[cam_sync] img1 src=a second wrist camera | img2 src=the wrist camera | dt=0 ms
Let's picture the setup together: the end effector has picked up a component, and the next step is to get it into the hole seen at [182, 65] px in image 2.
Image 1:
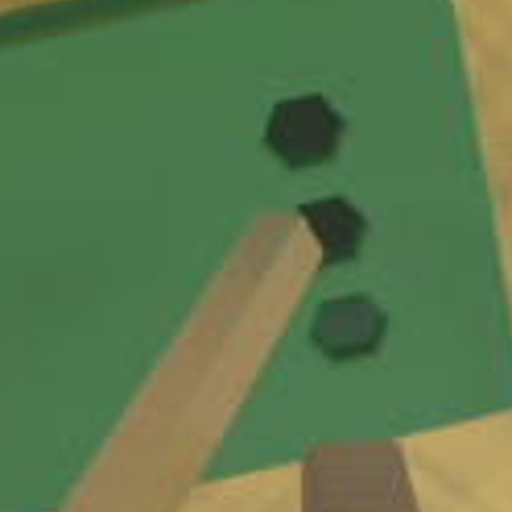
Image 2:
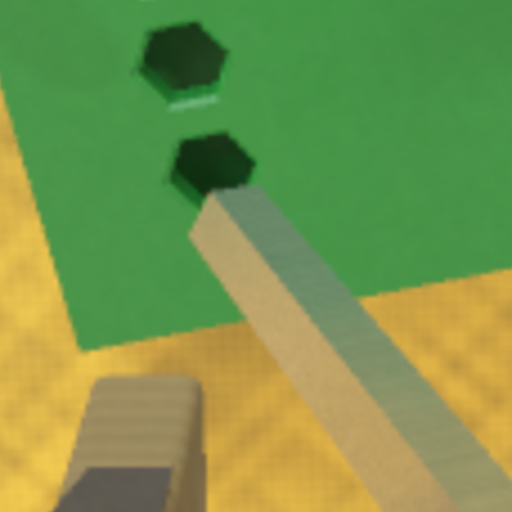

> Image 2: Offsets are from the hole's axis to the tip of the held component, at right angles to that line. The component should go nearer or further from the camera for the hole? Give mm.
Nearer, 6.1 mm.
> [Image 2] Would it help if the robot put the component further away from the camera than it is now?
No
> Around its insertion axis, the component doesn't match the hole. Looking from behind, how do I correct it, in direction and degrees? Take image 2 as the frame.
Counter-clockwise by 12°
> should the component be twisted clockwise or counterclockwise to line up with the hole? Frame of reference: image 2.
counterclockwise
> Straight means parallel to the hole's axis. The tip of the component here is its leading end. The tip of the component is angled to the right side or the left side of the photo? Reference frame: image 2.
It is angled to the left side.
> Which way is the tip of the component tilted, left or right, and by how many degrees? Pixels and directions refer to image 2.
Left, 20 degrees
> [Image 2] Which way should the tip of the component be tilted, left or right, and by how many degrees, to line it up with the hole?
Right, 20 degrees
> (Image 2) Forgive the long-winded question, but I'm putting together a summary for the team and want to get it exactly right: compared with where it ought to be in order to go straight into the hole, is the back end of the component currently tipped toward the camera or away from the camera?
Toward
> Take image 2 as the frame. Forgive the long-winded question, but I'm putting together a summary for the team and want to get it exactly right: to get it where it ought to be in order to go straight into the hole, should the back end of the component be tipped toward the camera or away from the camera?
Away
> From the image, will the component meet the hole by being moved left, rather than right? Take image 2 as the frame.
Yes
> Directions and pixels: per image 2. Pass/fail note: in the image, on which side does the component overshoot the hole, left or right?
Right
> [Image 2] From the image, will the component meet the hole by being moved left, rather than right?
Yes
